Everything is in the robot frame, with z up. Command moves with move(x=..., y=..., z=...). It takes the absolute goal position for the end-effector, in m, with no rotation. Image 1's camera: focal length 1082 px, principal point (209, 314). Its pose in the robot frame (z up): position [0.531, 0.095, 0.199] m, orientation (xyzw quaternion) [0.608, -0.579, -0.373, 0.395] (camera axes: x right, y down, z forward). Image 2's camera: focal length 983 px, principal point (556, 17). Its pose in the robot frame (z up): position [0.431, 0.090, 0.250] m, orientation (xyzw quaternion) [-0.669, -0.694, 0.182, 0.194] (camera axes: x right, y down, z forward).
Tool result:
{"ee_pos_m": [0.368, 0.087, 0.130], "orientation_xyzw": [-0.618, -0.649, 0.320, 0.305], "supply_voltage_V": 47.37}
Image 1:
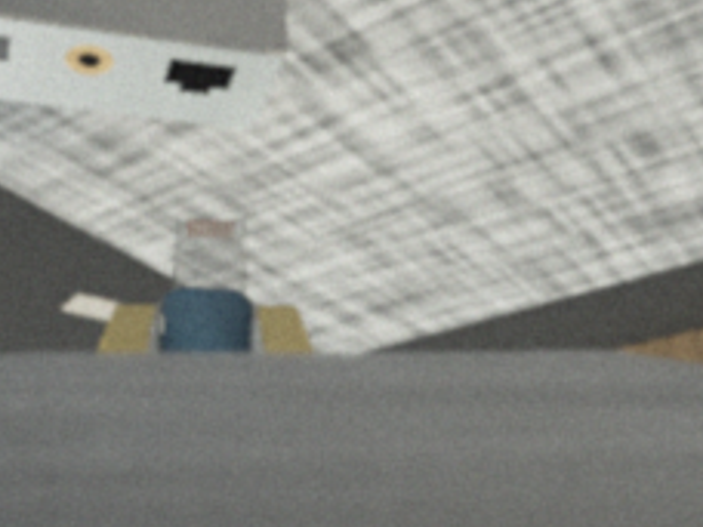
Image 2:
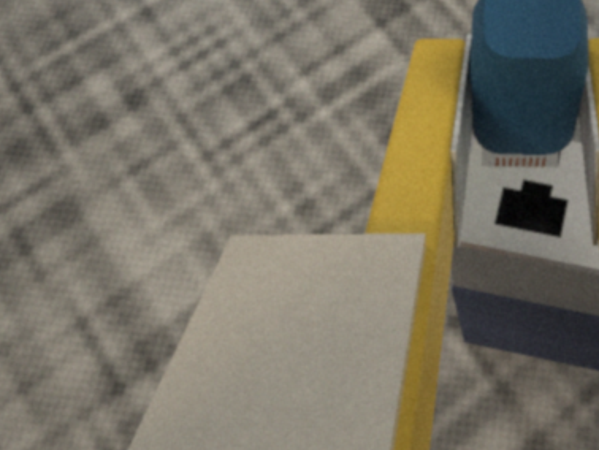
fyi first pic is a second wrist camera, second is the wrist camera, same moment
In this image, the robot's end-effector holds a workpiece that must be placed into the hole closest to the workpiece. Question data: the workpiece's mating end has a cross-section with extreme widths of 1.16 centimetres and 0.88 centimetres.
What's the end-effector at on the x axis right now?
0.368 m
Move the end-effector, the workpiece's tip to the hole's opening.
move(x=0.367, y=0.089, z=0.098)
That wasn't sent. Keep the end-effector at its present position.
move(x=0.368, y=0.087, z=0.130)
